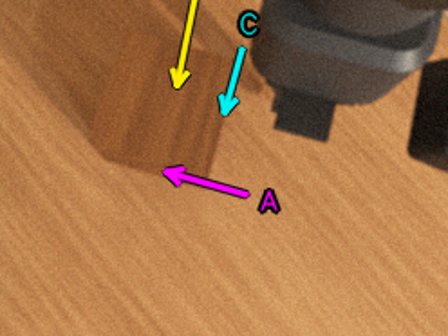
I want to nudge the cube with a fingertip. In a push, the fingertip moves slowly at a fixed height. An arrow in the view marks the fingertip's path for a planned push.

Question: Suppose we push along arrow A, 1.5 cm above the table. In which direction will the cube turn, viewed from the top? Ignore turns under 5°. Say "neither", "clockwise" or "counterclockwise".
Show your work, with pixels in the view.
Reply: The push goes from [246, 194] to [166, 172].
In the view, it goes mostly left.
The center of mass is at [168, 115]. Projected to the push's height, it's at [169, 121].
The push's line passes below the center of mass.
Pushing left, below the center of mass, turns it clockwise.
Answer: clockwise
